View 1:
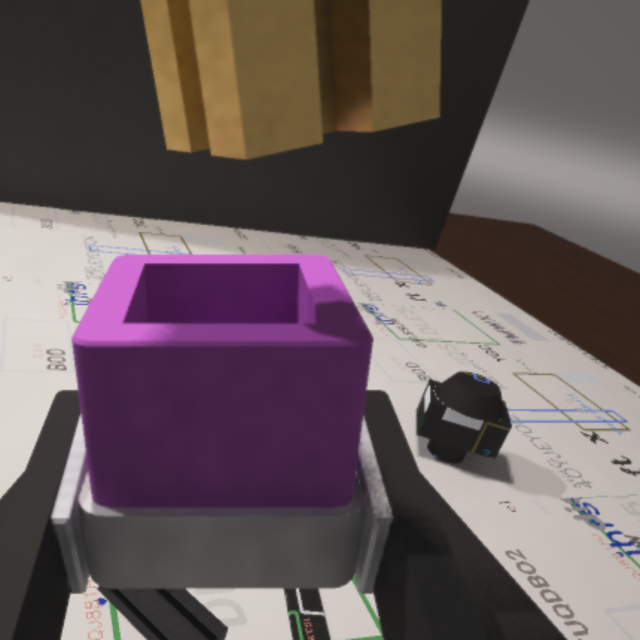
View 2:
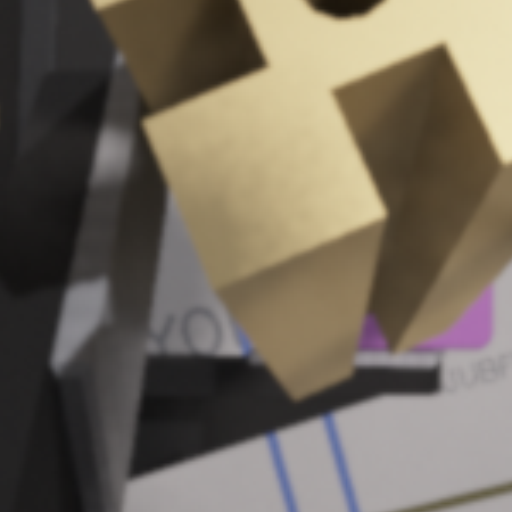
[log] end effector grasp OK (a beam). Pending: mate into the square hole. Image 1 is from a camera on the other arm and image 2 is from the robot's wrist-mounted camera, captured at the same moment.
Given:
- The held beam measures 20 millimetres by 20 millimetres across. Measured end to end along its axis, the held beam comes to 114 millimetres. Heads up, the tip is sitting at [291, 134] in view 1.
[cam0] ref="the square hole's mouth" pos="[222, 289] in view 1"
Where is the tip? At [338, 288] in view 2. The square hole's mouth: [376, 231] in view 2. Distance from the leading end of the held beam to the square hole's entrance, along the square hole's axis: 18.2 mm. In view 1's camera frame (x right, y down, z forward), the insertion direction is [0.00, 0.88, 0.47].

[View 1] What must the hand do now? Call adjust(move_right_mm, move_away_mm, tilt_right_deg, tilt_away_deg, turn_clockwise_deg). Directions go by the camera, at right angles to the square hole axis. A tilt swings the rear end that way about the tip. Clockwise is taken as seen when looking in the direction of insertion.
adjust(-7.2, 4.5, 9, 0, 24)
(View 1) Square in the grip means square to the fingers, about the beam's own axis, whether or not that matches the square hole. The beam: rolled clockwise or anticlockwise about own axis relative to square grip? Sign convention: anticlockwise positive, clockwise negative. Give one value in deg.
+24
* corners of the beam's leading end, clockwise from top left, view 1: [167, 149], [321, 117], [439, 117], [246, 159]
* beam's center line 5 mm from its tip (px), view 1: [286, 80]
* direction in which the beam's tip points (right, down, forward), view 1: [0.15, 0.88, 0.45]
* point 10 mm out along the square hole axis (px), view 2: [377, 231]
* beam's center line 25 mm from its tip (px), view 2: [338, 260]
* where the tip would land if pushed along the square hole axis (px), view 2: [339, 284]
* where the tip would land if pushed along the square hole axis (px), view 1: [282, 304]
